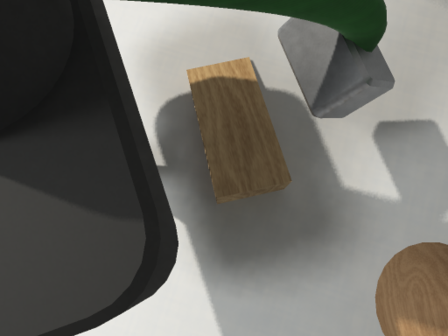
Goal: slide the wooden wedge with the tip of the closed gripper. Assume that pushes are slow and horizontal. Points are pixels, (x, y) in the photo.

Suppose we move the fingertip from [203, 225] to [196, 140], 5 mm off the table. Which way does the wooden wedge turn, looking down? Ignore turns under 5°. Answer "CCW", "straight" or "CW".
straight
